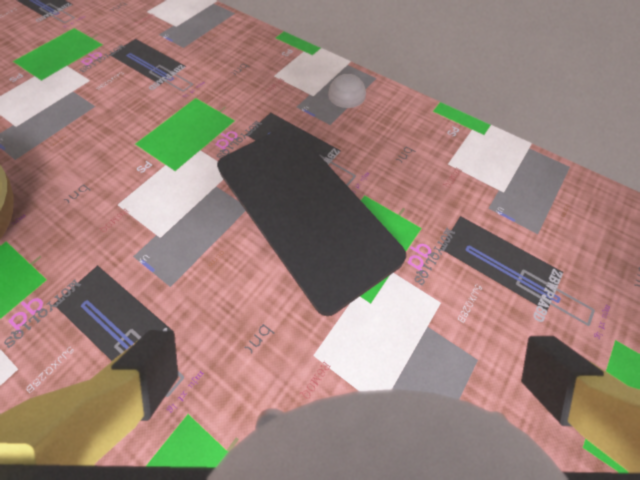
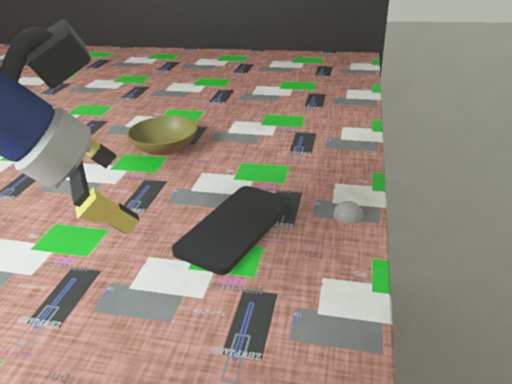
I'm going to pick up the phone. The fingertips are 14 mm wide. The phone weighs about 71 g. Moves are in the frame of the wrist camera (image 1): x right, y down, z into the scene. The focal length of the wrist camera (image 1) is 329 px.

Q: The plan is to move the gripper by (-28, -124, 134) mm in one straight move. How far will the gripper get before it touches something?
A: All the way

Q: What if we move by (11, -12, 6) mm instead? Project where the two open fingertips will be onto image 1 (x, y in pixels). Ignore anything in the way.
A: (217, 313) and (544, 318)

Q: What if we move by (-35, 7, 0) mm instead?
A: (66, 376) and (412, 381)
